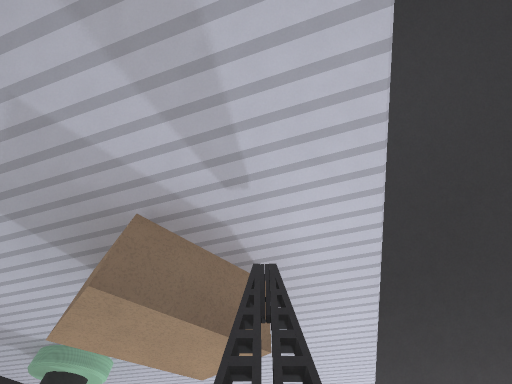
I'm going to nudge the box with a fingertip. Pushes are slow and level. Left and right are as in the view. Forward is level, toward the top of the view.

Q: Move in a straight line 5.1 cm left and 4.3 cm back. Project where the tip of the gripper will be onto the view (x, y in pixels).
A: (188, 304)

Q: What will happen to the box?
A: It slides along with almost no turn.
